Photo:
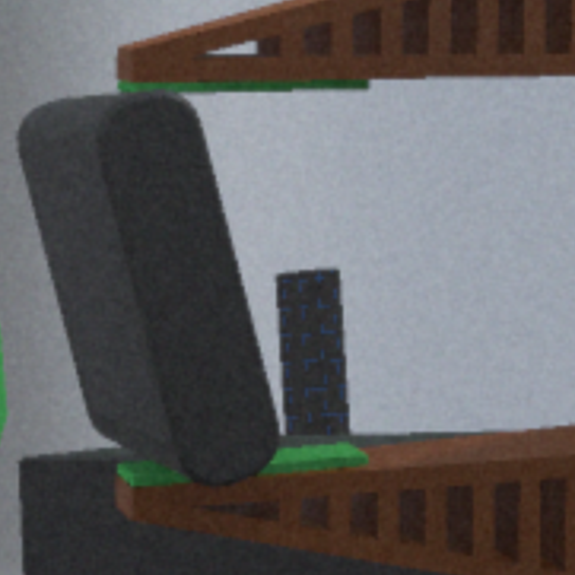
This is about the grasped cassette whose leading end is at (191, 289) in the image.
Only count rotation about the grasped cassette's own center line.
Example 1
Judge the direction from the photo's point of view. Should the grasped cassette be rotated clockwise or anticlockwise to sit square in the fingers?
clockwise
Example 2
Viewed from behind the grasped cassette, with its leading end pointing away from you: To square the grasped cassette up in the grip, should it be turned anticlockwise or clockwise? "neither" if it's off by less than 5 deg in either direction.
anticlockwise
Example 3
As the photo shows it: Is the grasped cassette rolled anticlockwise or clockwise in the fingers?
anticlockwise
